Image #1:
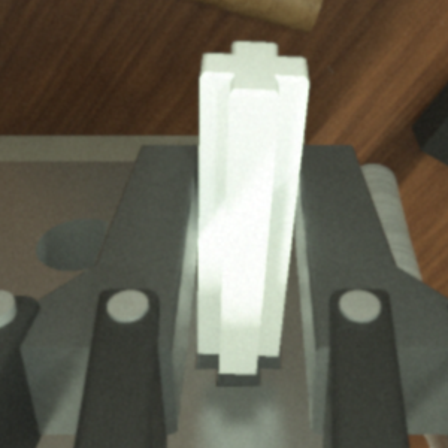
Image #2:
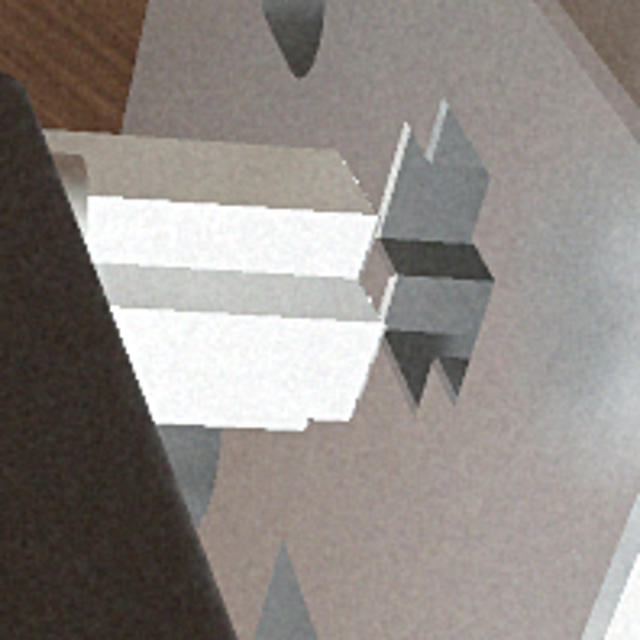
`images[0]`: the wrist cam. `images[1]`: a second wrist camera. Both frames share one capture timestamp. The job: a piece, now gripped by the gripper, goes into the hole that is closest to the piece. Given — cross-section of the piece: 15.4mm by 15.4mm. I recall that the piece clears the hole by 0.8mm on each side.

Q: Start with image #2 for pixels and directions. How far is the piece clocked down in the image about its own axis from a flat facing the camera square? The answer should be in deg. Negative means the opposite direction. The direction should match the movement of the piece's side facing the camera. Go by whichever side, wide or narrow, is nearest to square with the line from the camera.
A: 35
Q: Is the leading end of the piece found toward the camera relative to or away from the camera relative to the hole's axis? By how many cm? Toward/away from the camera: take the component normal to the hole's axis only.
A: Toward, 0.36 cm
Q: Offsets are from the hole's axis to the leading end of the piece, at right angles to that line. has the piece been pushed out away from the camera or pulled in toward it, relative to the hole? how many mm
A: pulled in toward the camera, 3.6 mm
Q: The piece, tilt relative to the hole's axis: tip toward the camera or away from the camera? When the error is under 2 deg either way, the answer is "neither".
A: Away
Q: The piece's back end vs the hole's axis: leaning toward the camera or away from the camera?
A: Toward
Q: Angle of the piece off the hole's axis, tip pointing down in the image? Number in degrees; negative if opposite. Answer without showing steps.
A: 0
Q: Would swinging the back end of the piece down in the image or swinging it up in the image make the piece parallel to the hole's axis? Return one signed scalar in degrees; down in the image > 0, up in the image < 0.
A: 0
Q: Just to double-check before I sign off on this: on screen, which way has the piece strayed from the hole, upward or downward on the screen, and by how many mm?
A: Downward, 2.4 mm
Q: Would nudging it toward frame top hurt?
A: No
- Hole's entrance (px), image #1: (238, 351)
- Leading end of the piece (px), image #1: (238, 342)
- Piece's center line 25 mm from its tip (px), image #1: (243, 248)
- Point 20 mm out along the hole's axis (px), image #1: (237, 276)
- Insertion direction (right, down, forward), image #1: [0.00, 0.87, 0.50]
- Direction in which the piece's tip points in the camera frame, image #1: [-0.05, 0.82, 0.57]
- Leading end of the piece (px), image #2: (329, 291)
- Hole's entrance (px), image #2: (428, 258)
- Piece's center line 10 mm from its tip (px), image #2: (165, 281)
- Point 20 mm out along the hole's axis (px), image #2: (102, 236)
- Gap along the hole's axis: 0.72 cm
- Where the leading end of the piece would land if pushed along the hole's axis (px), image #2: (450, 300)
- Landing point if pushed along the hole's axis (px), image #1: (238, 368)
